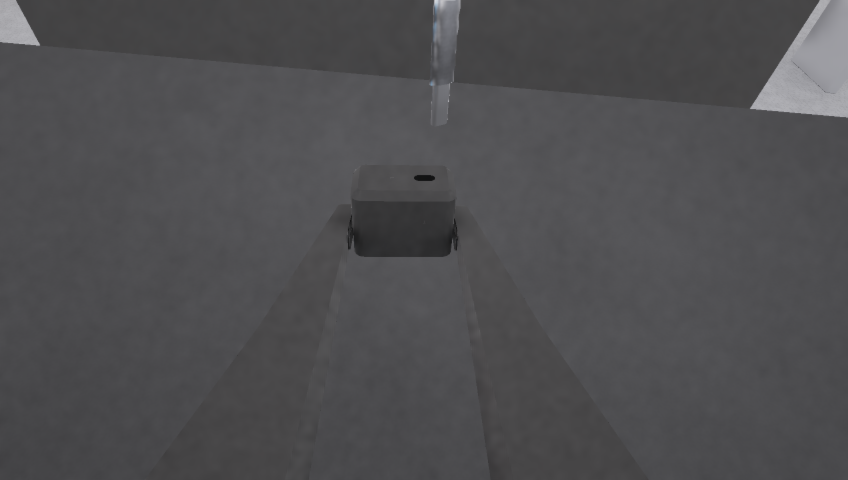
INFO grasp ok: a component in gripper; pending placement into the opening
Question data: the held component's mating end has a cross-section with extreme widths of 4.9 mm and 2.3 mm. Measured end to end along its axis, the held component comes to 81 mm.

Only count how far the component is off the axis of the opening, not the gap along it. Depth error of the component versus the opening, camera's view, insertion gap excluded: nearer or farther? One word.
farther

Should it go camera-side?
Yes.

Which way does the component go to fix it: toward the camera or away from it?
Toward the camera, 12.6 mm.

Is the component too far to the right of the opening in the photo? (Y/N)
Y

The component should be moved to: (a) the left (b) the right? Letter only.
a

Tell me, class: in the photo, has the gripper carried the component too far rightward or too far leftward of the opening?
It has carried it too far rightward.

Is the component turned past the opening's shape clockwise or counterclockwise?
counterclockwise

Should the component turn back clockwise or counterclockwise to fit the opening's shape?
clockwise

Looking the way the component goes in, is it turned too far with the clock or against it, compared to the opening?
Against it
